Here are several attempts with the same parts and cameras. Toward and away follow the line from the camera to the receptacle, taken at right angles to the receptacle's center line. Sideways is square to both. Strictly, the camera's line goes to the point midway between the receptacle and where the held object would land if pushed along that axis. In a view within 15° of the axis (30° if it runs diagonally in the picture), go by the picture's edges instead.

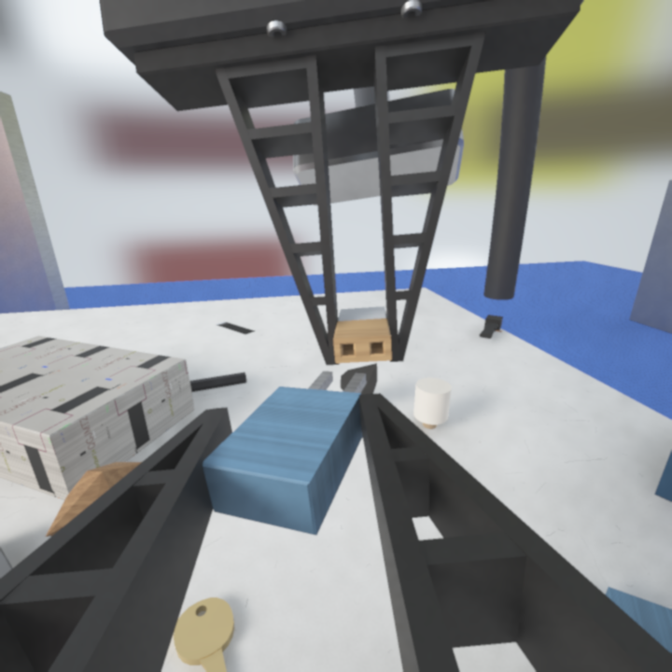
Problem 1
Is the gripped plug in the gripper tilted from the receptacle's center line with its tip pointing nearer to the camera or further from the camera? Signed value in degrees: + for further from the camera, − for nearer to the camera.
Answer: -2
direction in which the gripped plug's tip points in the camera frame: [0.34, -0.35, 0.87]

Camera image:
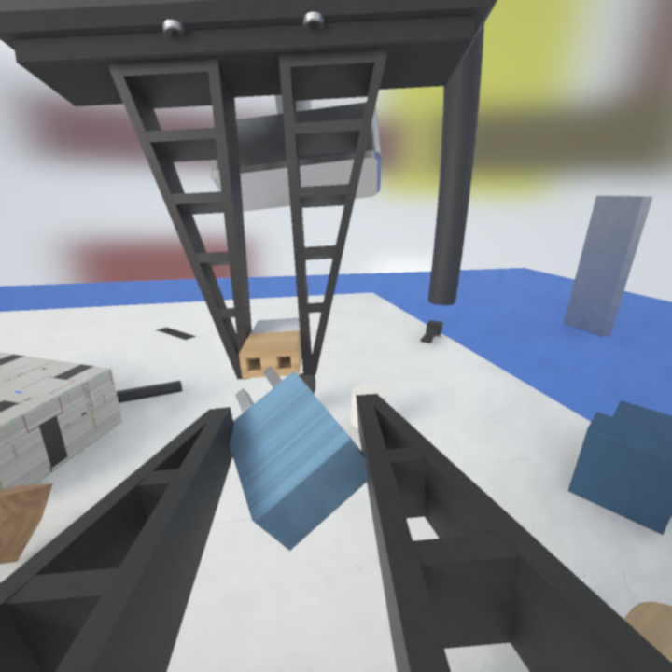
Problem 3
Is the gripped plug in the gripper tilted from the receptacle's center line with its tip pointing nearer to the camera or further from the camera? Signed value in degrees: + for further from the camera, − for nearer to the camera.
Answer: 9
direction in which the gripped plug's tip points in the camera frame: [-0.40, -0.30, 0.87]

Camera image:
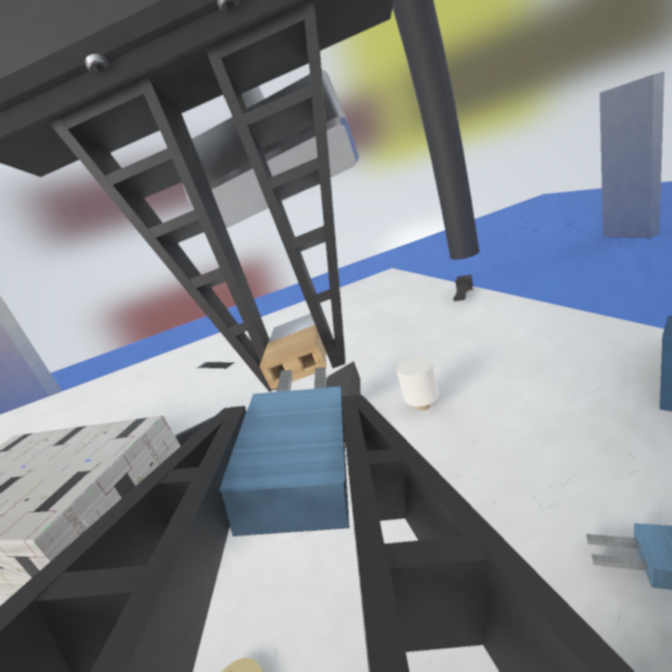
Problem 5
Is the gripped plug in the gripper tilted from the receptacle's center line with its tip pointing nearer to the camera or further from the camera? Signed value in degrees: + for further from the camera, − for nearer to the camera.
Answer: -3
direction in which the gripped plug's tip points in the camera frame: [-0.01, -0.40, 0.92]

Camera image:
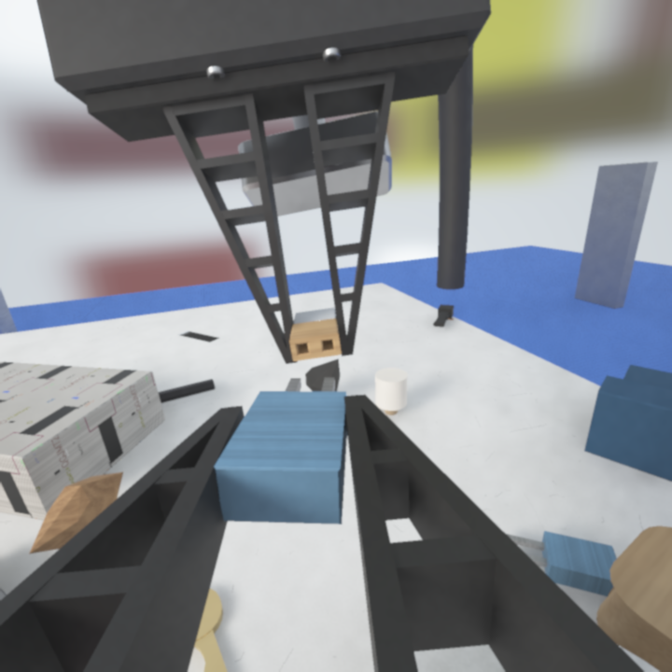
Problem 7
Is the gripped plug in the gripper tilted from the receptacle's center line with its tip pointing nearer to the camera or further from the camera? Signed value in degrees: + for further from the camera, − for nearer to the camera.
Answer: 4
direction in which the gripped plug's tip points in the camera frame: [0.07, -0.29, 0.96]

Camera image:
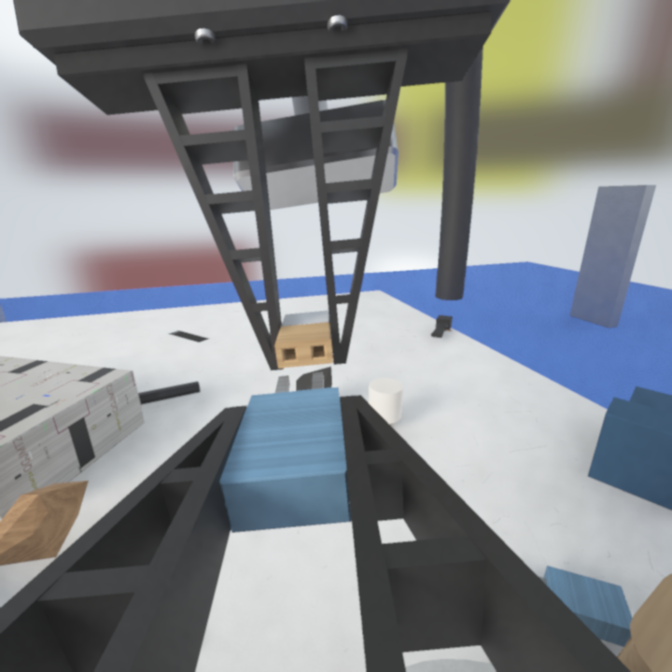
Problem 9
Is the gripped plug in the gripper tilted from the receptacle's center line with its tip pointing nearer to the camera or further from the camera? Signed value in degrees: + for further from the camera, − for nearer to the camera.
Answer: 0
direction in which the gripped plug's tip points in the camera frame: [-0.03, -0.34, 0.94]

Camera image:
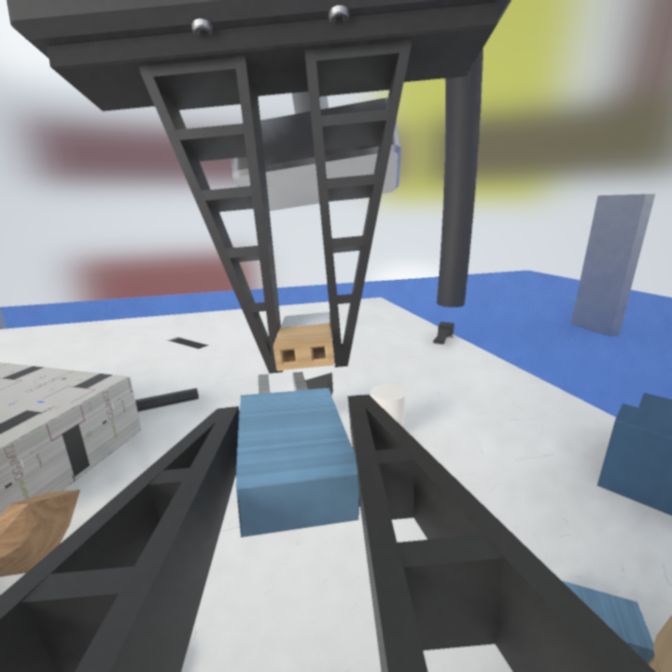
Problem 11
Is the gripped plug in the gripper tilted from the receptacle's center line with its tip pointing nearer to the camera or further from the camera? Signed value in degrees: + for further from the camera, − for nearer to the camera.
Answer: -1
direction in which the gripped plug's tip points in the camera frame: [-0.20, -0.36, 0.91]

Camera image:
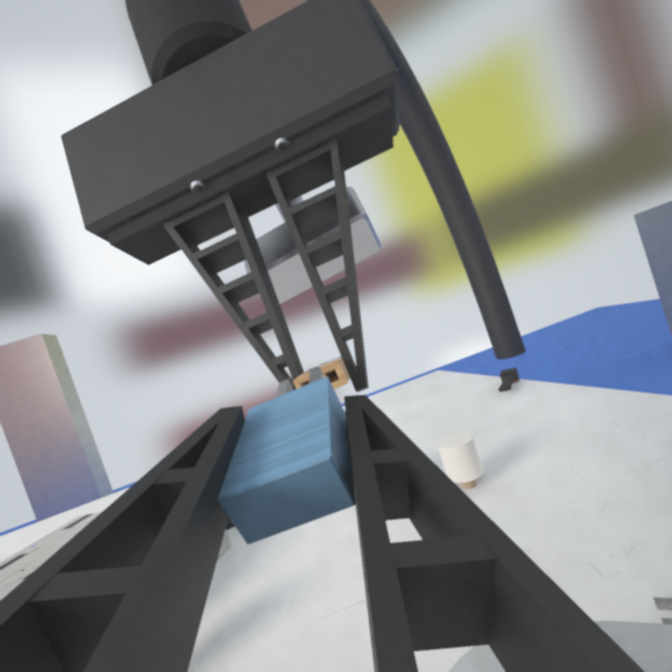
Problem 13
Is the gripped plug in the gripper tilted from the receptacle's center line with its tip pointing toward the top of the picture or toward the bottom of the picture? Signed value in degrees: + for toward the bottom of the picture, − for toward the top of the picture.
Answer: -17
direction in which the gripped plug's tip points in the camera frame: [-0.03, -0.34, 0.94]

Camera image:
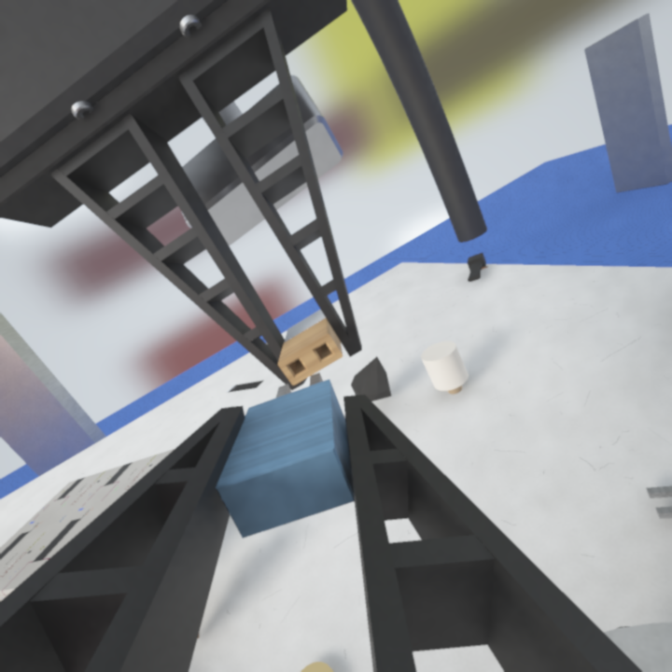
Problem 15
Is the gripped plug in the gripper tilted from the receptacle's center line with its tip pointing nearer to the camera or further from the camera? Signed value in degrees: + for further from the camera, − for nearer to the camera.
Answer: 3
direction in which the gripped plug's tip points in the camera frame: [-0.03, -0.27, 0.96]
